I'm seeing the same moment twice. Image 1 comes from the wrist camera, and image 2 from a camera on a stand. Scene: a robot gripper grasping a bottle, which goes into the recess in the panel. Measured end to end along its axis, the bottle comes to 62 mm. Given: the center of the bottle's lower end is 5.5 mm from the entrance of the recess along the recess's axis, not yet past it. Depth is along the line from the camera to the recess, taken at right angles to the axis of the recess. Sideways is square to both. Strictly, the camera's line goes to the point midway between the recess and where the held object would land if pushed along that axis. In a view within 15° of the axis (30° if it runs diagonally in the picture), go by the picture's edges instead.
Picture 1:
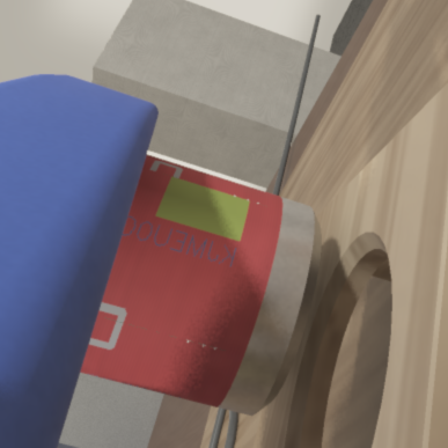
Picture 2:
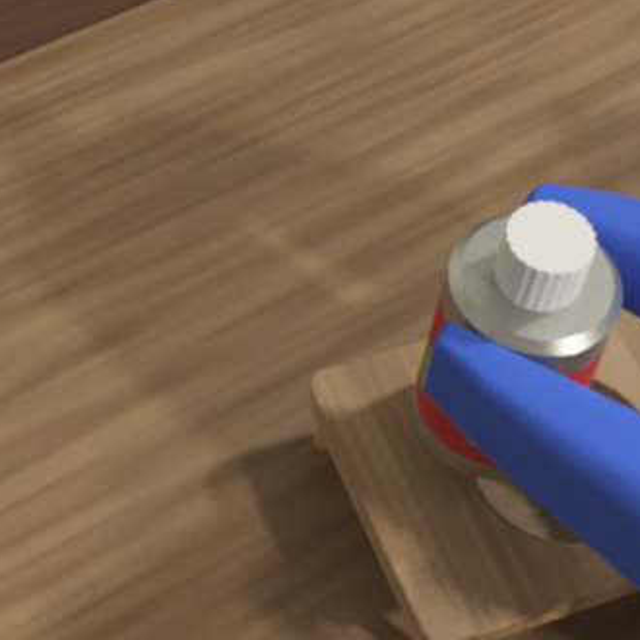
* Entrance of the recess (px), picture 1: [331, 382]
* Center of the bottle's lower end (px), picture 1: [290, 306]
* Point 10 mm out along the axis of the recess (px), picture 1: [264, 363]
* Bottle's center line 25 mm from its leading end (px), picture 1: [144, 264]
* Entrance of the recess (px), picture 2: [563, 455]
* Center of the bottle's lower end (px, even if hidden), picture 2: [488, 415]
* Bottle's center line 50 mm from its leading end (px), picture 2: [538, 275]
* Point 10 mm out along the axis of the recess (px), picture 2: [574, 430]
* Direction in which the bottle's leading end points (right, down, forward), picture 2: [-0.08, 0.62, 0.78]
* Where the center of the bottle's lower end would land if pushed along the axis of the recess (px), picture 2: [484, 429]
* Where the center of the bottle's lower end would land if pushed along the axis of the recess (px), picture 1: [321, 315]
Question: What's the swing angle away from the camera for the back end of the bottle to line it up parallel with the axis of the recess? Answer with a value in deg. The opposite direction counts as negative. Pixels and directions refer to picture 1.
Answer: 0
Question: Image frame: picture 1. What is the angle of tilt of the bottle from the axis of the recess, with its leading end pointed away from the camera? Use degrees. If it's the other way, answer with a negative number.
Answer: 0
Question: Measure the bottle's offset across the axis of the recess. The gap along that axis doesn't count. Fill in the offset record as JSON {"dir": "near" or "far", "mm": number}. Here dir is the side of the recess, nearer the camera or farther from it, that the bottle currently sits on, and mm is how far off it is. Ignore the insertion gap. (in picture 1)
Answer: {"dir": "far", "mm": 15}
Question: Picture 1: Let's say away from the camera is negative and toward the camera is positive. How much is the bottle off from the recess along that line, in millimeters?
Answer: -15 mm
